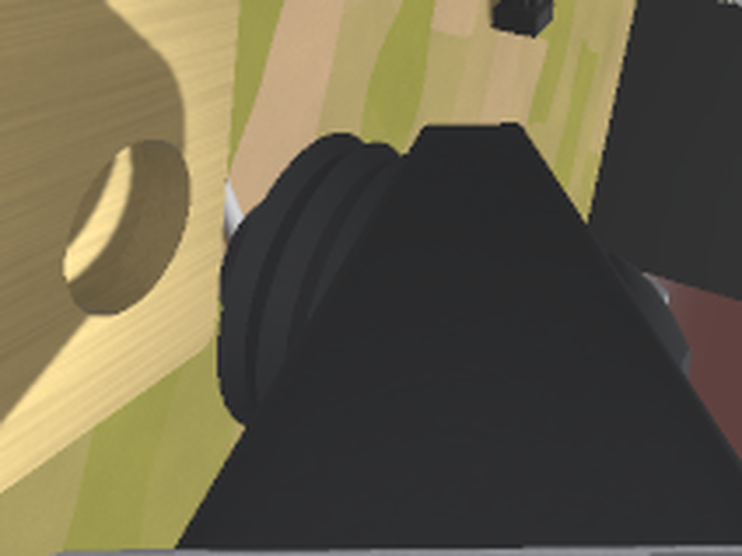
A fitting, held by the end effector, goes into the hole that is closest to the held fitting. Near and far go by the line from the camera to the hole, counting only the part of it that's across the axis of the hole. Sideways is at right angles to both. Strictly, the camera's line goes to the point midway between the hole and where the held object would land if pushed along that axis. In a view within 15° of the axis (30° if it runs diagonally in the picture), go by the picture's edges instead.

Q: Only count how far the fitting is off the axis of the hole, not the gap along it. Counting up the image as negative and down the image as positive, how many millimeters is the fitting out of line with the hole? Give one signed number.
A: -1 mm

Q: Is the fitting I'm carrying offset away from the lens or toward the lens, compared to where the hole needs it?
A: It's offset away from the lens.

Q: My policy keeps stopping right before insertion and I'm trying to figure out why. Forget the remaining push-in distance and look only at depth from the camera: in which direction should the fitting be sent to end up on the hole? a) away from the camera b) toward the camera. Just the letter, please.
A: b

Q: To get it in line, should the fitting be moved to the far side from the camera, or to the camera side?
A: To the camera side, 3 mm.
